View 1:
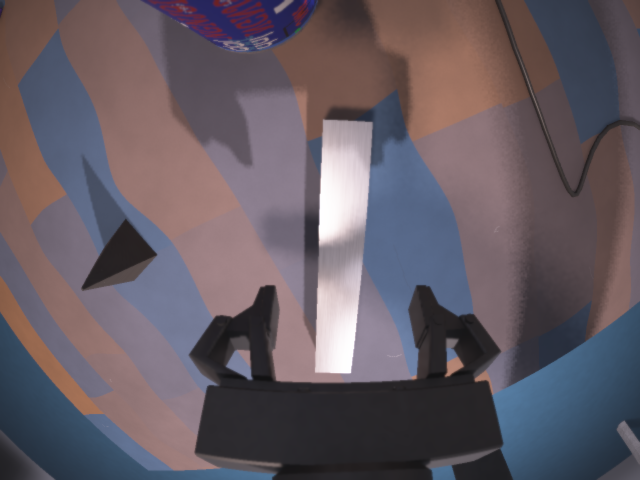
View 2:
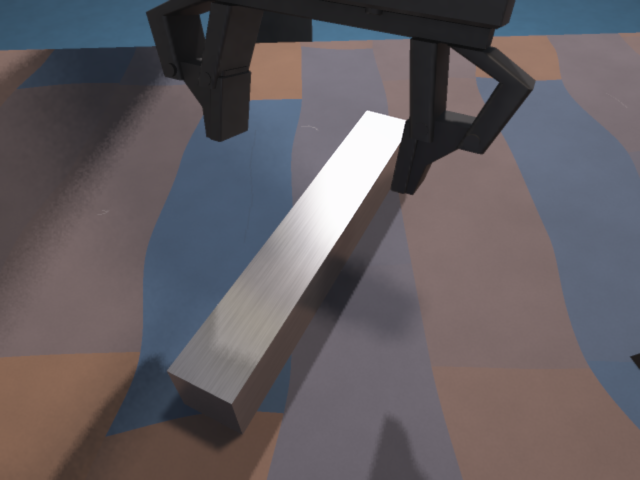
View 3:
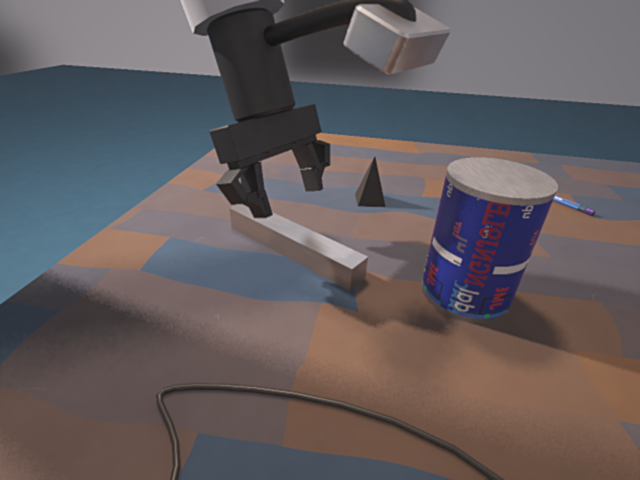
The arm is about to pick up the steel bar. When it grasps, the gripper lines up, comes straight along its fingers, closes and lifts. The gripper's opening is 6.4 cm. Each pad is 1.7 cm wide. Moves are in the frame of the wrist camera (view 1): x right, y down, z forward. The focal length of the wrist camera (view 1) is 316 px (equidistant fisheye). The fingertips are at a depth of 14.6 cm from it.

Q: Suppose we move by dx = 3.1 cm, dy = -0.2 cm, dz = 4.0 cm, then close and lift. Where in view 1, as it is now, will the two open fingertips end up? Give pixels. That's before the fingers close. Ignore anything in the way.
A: (337, 283) and (439, 281)

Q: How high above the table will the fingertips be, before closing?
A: 1.6 cm

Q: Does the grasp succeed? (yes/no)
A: no

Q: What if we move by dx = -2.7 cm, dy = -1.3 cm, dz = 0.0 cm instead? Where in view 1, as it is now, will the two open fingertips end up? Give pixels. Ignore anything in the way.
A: (222, 270) and (356, 272)

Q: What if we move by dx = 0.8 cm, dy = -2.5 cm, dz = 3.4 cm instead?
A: (298, 243) and (408, 244)

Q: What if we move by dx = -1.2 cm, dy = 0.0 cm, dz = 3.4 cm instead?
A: (264, 287) and (374, 287)

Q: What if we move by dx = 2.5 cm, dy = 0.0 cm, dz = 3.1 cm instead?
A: (329, 288) and (437, 286)
